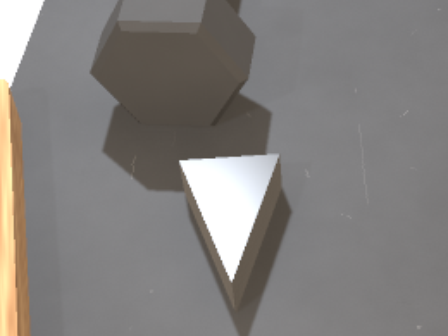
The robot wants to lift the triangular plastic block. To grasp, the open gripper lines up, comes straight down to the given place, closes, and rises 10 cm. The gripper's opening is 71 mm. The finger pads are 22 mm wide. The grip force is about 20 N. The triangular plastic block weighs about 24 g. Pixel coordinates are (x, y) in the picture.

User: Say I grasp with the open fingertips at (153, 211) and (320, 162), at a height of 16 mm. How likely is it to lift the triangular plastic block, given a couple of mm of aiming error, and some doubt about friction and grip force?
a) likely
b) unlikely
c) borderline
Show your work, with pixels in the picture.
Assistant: Way in: clear.
The fingers overlap it by 4 mm from their tips.
Width at the pads: 38 mm
Once gripped, the pads press on it head-on.
Weight: about 24 g
Center of mass: (232, 213), 9 mm horizontally from the middle of where it's gripped
The pads can hold that.
Answer: a
